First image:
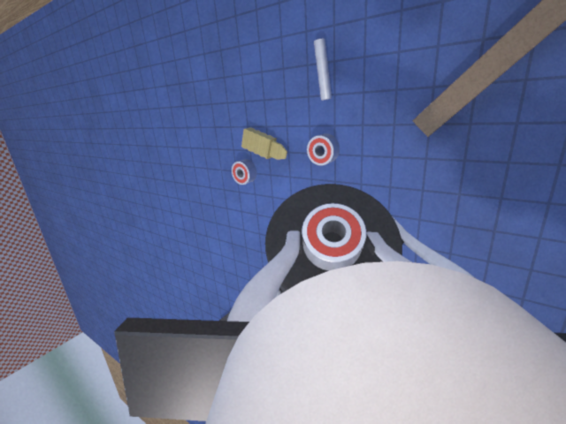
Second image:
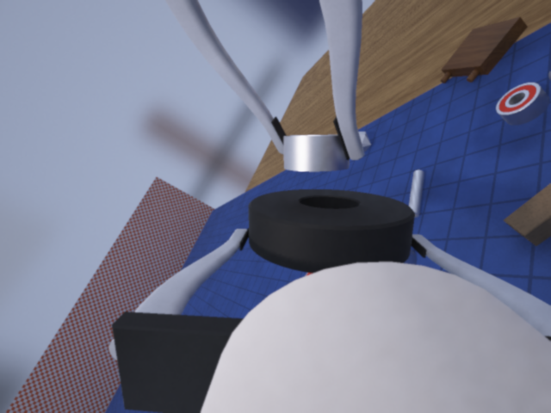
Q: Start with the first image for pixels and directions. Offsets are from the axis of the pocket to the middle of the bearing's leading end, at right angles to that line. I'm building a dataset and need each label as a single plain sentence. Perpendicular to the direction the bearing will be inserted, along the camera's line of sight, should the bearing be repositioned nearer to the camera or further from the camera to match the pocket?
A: It should be repositioned further from the camera.
